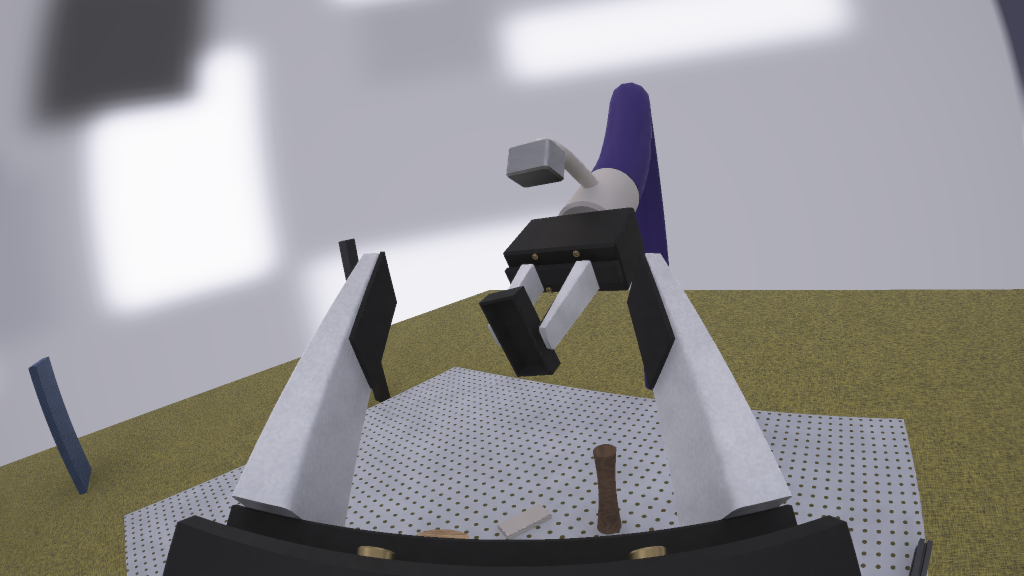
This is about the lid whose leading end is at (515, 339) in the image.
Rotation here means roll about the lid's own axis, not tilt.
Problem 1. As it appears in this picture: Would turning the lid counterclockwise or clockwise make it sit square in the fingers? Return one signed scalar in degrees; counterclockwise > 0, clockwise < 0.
-10

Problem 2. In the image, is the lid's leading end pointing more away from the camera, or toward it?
Toward

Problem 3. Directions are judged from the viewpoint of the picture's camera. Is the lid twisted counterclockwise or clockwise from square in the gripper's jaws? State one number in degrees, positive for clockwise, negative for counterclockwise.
-10

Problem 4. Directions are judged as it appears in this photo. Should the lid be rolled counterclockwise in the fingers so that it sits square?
No
